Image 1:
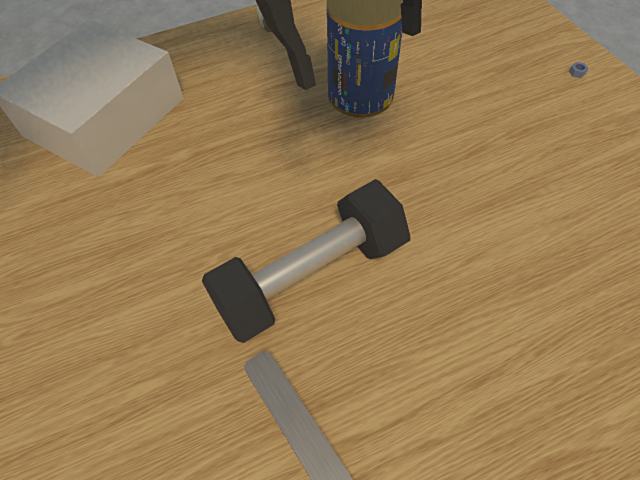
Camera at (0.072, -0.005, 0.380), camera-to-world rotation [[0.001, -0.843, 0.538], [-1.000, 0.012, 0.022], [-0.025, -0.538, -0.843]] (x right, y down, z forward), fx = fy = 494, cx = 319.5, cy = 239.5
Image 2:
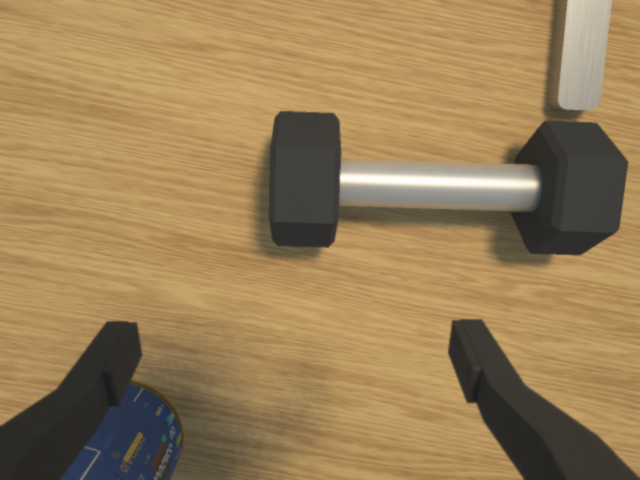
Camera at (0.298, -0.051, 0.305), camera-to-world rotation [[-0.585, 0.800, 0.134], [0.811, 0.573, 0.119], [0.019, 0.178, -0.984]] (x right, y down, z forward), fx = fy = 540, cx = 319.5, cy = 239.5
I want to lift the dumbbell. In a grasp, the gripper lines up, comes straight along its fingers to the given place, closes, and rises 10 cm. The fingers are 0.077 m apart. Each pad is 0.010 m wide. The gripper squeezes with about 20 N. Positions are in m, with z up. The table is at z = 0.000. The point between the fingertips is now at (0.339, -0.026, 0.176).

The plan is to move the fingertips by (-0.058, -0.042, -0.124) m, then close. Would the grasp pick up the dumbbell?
No.

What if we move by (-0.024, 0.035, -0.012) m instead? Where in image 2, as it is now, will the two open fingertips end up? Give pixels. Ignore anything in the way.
(310, 324) and (591, 323)

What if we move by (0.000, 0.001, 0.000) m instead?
(143, 340) and (451, 337)
